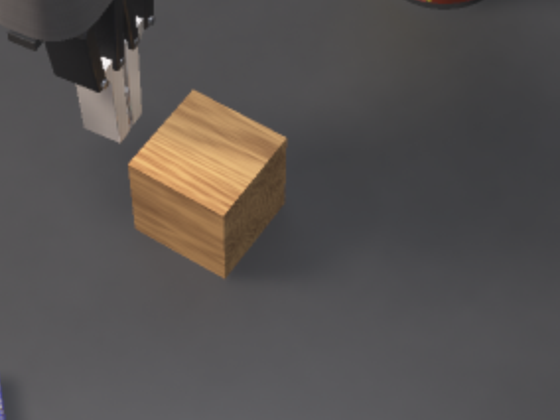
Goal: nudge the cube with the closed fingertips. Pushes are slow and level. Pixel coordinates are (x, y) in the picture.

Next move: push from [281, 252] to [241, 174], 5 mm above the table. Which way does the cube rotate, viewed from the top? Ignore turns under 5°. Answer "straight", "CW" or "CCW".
CCW
